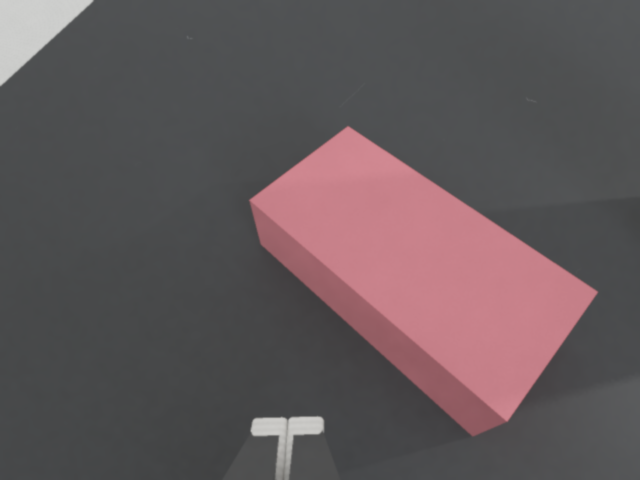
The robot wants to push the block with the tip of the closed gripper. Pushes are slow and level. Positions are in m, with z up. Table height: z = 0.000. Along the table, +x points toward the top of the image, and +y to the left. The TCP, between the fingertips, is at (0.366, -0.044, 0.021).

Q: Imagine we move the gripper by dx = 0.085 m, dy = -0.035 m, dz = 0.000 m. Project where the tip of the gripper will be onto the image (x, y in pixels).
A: (388, 200)

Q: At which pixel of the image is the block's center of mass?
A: (403, 264)

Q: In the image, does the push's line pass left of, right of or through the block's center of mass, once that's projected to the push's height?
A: Left of it

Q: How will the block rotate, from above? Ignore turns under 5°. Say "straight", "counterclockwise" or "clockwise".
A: clockwise

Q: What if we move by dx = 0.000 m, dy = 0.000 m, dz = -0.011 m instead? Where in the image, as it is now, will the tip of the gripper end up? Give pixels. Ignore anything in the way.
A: (292, 446)

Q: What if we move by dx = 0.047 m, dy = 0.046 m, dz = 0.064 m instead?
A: (57, 163)

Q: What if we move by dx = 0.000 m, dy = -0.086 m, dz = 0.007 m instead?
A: (614, 438)
